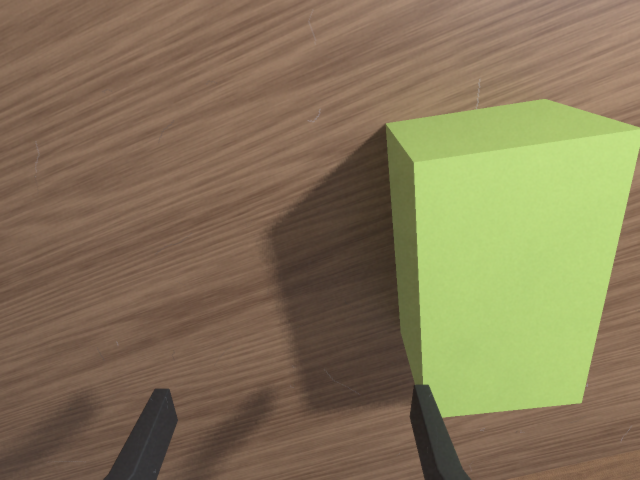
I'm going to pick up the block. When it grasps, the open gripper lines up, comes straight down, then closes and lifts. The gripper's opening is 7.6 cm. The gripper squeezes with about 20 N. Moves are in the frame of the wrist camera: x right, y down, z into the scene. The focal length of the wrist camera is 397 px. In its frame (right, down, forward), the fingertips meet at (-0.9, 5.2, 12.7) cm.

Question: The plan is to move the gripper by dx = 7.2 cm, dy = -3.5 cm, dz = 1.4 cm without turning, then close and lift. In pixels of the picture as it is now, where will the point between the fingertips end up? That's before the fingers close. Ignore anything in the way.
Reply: (498, 289)

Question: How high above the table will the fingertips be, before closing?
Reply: 3.1 cm

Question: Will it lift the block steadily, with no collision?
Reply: Yes

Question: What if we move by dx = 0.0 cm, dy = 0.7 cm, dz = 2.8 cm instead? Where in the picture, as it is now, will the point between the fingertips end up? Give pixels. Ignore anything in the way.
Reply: (297, 392)

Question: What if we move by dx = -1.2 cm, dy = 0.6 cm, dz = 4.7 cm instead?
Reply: (271, 374)

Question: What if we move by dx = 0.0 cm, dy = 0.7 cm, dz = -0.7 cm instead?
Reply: (290, 437)

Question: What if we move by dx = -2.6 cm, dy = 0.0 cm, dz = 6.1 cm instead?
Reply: (247, 350)

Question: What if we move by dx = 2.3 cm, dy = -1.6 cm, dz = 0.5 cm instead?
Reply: (363, 349)

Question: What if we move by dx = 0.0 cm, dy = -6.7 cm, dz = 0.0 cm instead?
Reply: (292, 192)

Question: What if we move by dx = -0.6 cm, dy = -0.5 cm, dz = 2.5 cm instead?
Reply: (281, 365)
